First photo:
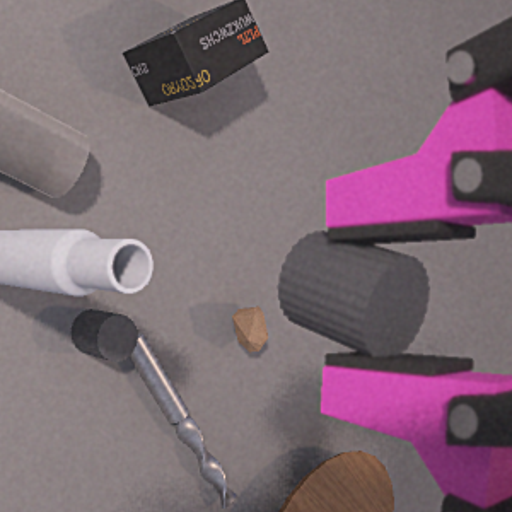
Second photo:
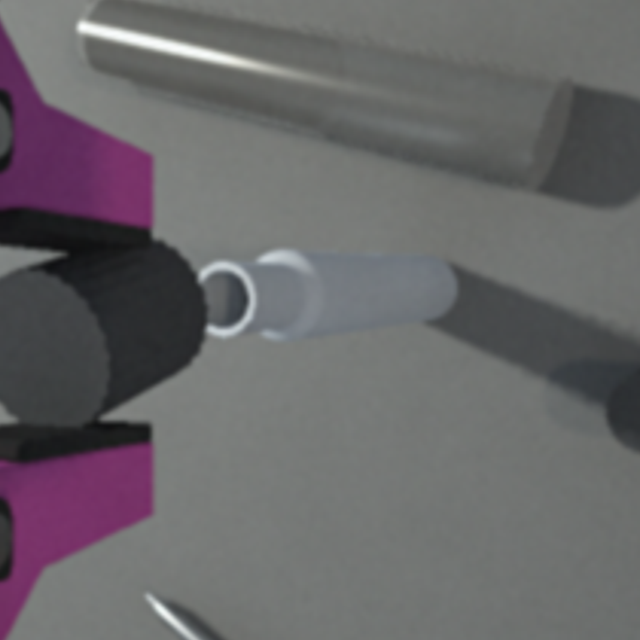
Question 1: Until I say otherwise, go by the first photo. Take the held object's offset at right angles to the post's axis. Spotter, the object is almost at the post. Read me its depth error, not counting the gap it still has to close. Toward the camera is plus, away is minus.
-11.9 mm
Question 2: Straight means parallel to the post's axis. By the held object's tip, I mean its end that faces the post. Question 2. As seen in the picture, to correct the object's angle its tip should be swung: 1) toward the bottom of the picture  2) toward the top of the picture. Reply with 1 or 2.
1
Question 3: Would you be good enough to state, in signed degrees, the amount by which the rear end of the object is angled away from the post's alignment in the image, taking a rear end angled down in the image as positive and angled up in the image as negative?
+11.5°
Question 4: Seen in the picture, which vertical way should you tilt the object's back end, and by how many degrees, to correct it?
Up, 11.5°
